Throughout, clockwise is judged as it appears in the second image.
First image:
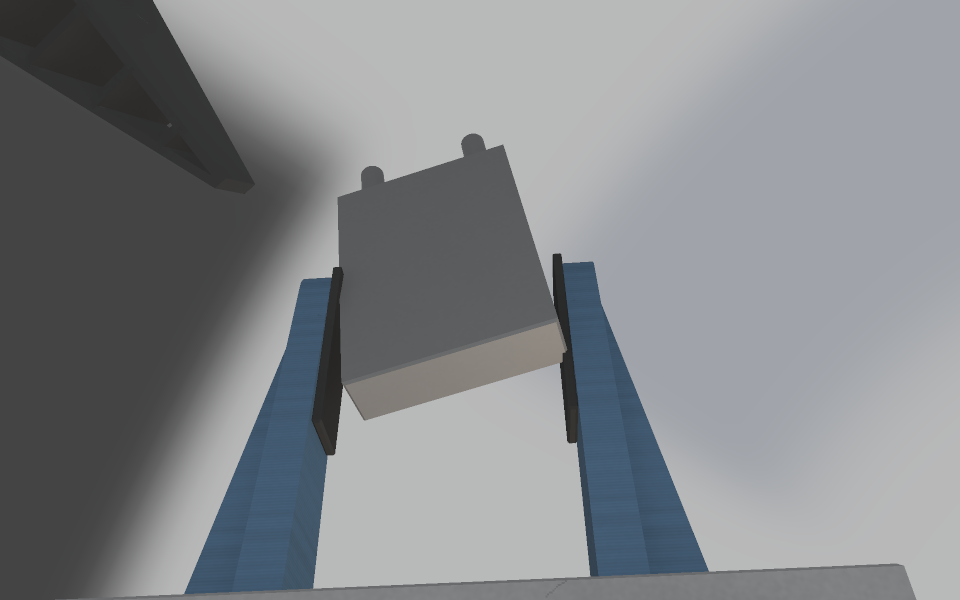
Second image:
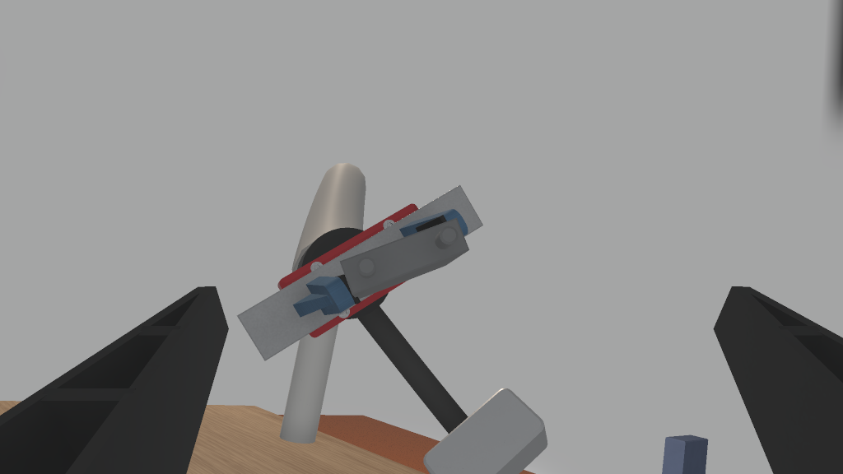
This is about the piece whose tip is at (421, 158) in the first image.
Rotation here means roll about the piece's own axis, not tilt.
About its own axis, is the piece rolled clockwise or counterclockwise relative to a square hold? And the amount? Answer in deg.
11.2° clockwise

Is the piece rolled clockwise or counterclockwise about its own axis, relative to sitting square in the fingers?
Clockwise
